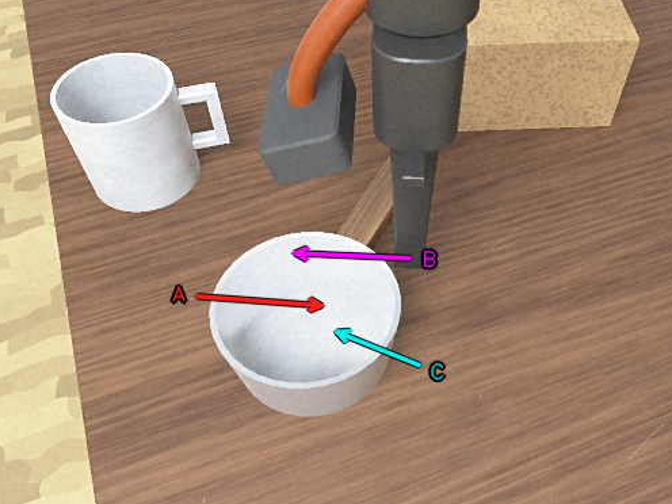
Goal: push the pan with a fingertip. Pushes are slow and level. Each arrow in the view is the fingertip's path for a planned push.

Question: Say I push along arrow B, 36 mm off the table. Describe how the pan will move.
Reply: It slides, and turns counterclockwise by about 35° (seen from above).

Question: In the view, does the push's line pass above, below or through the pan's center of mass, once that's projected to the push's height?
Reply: Above it

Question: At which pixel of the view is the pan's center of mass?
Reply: (317, 320)

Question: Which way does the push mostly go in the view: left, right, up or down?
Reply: left

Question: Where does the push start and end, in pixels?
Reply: From (409, 258) to (295, 253)
